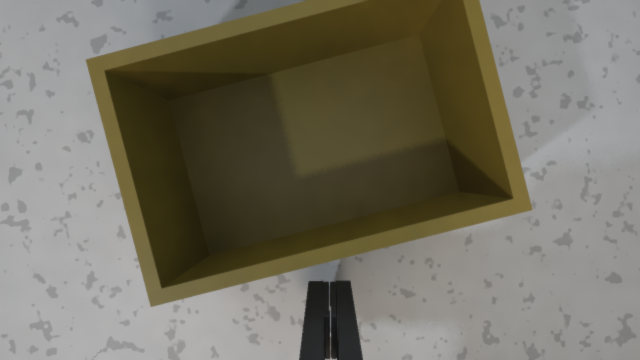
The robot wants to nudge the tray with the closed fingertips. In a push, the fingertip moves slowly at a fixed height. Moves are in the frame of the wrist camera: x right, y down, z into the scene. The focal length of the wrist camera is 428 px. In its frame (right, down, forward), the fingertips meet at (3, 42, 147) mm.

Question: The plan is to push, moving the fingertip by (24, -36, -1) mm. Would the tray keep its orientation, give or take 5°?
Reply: No

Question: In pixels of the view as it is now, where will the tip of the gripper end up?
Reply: (399, 197)

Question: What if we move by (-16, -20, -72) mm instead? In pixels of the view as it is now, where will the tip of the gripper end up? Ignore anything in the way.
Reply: (247, 304)
